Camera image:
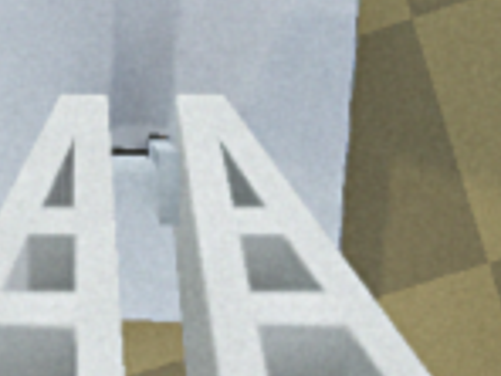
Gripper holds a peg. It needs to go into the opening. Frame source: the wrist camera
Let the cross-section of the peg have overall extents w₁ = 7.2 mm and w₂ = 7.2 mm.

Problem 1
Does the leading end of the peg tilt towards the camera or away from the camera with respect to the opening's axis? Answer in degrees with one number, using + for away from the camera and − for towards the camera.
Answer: +17

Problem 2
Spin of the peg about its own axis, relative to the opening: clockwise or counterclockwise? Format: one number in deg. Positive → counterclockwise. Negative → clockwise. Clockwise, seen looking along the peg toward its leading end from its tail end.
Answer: +3
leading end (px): [135, 170]
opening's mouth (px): [135, 163]
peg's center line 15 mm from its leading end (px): [139, 178]
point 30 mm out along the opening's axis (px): [150, 269]
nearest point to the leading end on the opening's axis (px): [136, 170]
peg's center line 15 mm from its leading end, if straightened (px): [142, 220]
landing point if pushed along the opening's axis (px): [134, 163]
